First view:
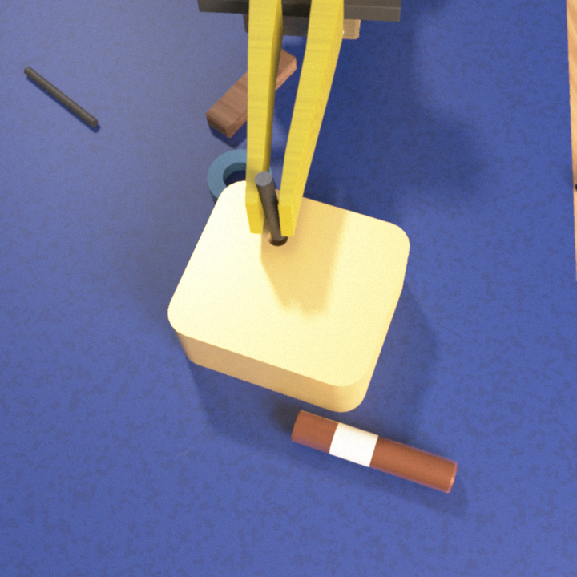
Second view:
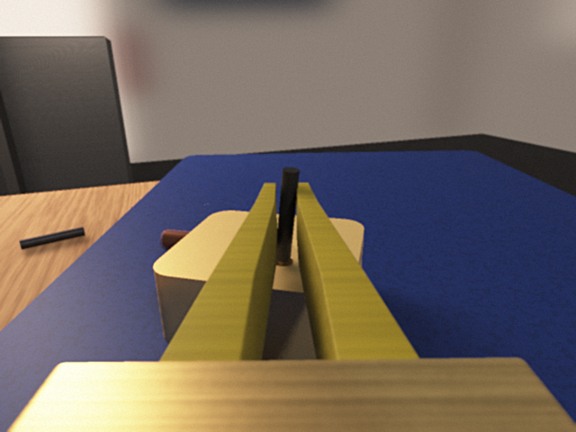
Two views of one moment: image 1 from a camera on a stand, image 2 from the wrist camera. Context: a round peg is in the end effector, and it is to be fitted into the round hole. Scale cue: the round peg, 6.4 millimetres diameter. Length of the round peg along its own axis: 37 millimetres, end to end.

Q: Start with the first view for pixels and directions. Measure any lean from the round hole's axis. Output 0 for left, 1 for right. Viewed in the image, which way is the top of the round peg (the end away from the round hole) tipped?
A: 0
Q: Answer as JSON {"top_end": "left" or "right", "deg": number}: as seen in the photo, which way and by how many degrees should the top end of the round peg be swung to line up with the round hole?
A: {"top_end": "right", "deg": 5}
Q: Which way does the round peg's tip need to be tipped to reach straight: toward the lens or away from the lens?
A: Away from the lens, by 5°.
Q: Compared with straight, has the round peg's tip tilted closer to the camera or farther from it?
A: Closer to the camera.
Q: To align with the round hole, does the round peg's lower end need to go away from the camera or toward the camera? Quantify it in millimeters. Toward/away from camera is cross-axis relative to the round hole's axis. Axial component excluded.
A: 0 mm
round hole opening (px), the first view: (277, 237)
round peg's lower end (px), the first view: (278, 234)
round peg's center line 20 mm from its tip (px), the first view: (270, 205)
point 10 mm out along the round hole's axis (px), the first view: (276, 225)
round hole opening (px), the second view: (283, 261)
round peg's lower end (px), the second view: (282, 258)
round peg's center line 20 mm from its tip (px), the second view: (287, 213)
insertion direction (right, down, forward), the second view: [0.02, 0.93, 0.36]
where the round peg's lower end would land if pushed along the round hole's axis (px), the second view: (282, 262)
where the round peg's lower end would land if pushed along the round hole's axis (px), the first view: (278, 236)
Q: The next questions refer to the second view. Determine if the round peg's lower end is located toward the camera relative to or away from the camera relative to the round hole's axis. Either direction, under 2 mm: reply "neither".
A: neither
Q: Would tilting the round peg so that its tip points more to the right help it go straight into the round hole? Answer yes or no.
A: yes
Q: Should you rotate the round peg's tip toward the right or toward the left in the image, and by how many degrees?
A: Toward the right, 6°
